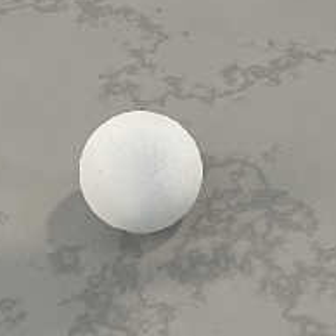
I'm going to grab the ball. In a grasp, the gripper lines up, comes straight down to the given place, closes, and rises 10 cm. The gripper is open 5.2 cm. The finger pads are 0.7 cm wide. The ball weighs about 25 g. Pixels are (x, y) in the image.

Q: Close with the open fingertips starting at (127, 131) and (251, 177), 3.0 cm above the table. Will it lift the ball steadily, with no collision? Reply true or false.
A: false
